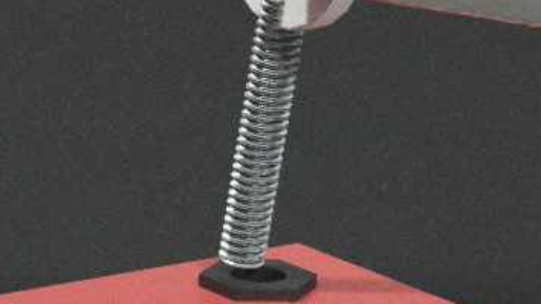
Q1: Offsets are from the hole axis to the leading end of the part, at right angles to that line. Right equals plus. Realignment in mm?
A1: 2.2 mm

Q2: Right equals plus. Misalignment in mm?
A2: -2.2 mm

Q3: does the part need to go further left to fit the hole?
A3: no

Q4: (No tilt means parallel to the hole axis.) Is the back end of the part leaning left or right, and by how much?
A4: Right, 6.2°

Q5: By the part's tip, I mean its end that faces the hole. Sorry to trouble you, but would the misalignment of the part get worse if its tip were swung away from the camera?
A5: Yes

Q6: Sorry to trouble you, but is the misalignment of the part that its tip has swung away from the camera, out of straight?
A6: Yes
